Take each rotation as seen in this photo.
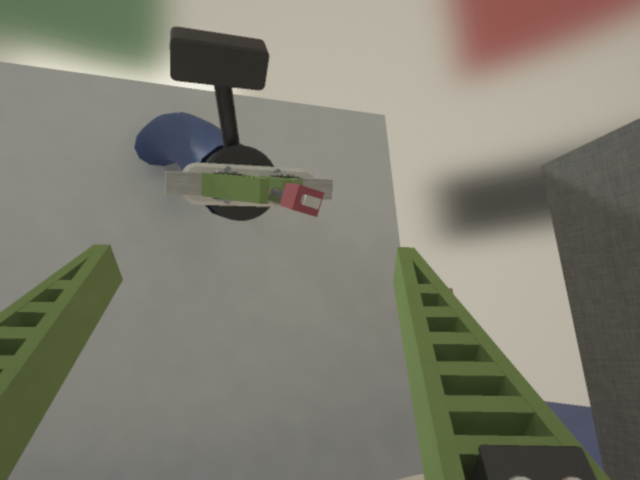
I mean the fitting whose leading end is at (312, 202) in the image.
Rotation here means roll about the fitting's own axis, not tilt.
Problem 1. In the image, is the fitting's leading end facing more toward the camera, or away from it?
Toward
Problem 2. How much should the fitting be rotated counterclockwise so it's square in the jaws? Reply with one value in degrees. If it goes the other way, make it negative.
+15
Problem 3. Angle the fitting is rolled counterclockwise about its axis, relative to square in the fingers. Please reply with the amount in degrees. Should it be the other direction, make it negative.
-15
